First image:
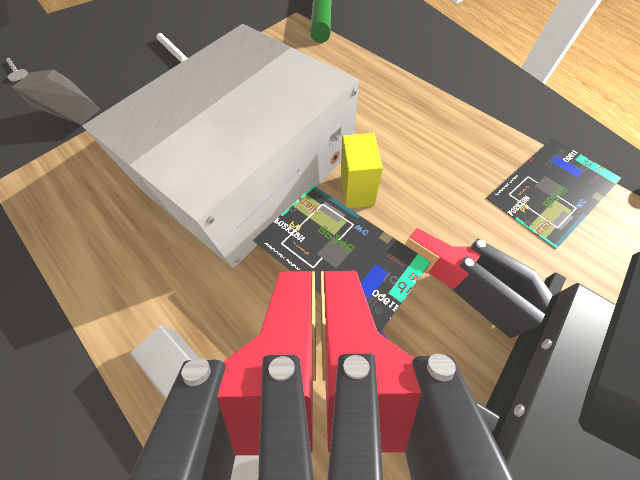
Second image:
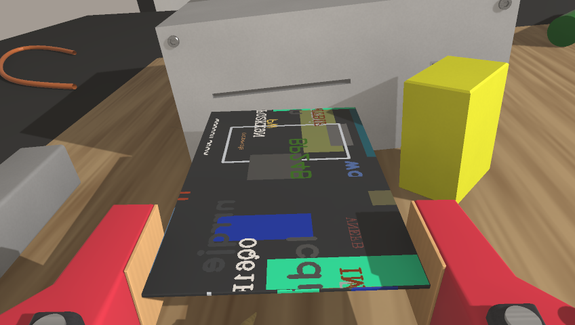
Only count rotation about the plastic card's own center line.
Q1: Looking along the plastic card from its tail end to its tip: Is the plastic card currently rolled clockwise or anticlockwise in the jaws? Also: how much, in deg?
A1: anticlockwise, 1°
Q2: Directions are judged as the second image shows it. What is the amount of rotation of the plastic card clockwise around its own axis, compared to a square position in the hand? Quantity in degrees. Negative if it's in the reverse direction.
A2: -1
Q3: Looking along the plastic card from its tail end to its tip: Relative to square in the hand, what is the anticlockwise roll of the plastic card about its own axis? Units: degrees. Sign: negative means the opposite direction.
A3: 1
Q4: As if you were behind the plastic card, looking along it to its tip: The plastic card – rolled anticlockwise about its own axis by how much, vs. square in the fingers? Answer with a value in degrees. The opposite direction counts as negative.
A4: 1
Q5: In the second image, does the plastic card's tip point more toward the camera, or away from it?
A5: away
